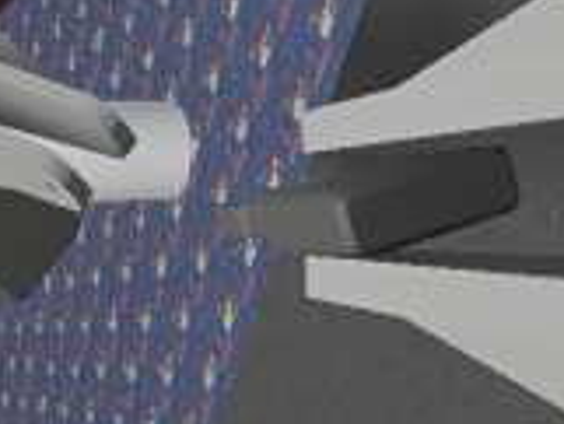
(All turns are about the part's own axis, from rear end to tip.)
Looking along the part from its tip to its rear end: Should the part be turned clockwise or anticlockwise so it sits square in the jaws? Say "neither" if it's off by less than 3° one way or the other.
anticlockwise

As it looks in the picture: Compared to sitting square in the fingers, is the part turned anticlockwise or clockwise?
anticlockwise

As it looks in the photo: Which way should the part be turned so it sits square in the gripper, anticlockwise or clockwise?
clockwise

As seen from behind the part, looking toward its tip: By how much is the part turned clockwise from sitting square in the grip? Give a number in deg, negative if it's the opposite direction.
-15
